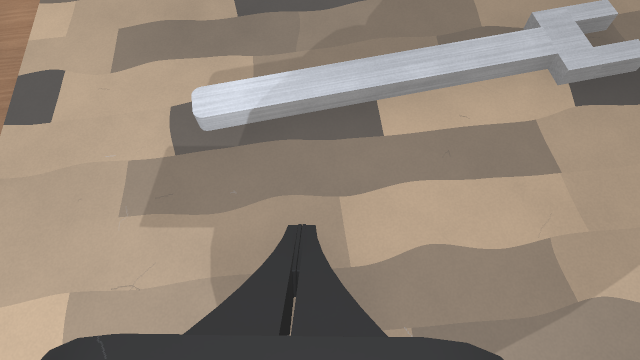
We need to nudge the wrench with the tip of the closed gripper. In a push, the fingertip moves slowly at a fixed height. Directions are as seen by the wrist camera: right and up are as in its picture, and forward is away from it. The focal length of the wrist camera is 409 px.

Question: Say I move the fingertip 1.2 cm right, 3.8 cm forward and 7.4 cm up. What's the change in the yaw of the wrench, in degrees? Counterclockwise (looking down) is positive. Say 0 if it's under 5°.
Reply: -18

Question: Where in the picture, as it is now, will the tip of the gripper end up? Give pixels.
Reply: [334, 47]

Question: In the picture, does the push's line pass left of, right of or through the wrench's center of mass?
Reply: Left of it
